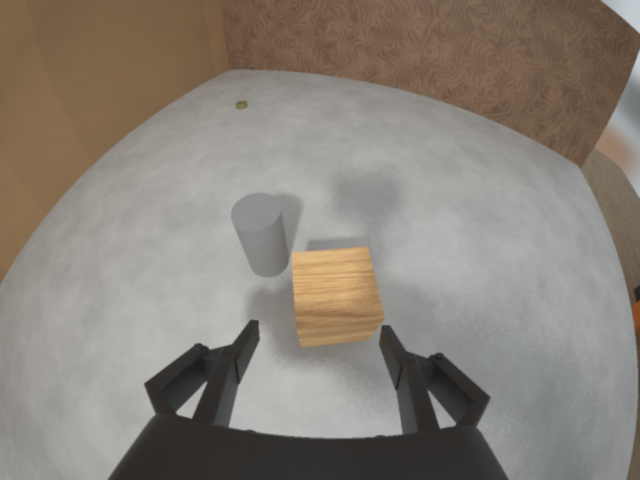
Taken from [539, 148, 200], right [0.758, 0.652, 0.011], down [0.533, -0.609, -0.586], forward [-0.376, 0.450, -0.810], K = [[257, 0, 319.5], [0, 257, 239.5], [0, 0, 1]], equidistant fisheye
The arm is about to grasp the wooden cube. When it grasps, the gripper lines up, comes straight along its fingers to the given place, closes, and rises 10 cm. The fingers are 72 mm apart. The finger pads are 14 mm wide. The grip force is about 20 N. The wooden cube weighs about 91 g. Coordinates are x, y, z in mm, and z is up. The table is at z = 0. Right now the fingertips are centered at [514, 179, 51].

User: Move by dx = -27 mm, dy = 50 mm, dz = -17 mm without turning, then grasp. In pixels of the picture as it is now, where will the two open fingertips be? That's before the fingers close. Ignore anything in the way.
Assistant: [286, 265] and [382, 268]

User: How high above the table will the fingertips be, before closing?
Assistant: 34 mm

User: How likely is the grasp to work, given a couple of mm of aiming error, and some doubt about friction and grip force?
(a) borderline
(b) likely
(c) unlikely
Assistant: b

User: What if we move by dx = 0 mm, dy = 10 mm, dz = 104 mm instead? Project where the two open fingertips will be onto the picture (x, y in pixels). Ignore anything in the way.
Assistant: [215, 191] and [473, 202]

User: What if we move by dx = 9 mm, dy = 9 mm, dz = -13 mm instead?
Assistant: [283, 335] and [394, 337]
